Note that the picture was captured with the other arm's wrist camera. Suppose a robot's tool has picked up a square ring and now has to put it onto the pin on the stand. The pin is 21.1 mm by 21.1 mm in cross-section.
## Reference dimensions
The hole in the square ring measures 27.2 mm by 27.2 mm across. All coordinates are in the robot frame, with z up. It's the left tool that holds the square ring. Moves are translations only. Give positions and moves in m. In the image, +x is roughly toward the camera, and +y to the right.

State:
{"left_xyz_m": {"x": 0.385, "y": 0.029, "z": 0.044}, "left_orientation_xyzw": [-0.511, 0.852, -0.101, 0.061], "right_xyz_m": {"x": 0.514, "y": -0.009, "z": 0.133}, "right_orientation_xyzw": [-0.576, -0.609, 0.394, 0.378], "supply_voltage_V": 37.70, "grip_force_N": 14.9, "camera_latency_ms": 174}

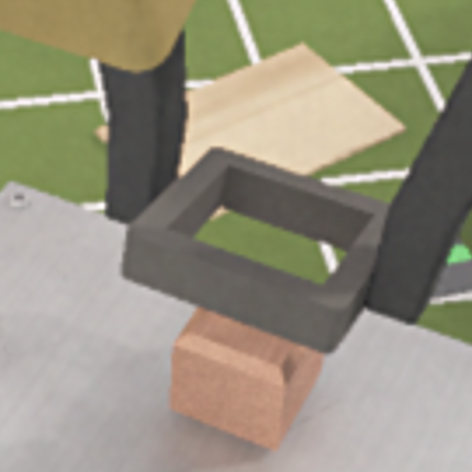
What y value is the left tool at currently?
0.029
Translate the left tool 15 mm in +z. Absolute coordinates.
{"x": 0.385, "y": 0.029, "z": 0.059}
